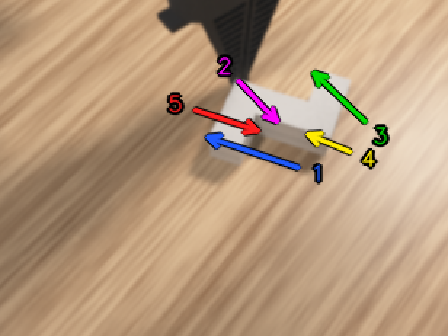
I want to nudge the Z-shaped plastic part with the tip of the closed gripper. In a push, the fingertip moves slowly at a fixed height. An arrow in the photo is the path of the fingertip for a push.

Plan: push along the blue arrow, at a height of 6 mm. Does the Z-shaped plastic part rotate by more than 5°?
Yes.
